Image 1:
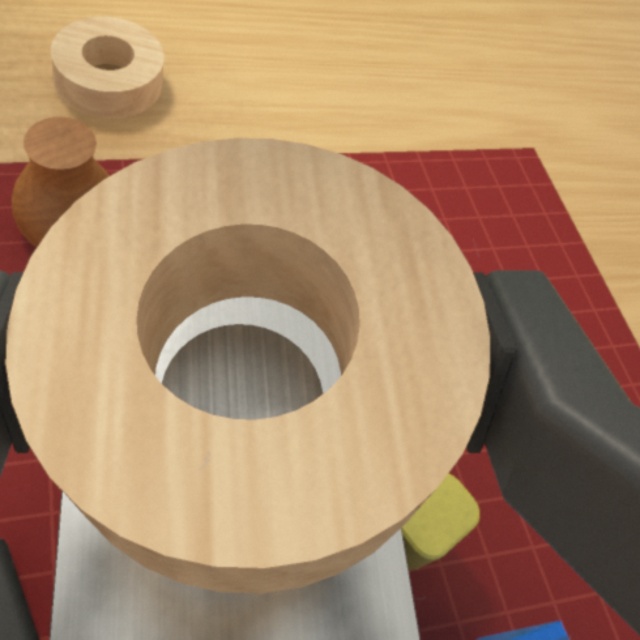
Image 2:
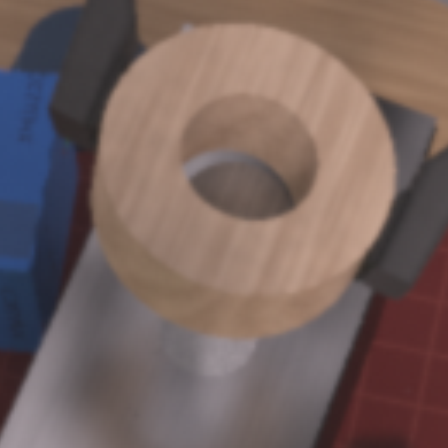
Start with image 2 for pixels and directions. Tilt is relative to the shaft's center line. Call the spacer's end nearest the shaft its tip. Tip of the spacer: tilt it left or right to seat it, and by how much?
Right by 4°
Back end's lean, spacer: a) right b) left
a
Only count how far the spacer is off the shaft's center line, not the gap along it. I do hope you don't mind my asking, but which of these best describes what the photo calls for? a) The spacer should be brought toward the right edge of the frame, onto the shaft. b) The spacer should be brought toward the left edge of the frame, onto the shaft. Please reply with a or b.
a
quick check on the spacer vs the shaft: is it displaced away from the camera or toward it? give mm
toward the camera, 1.4 mm
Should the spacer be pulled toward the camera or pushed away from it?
pushed
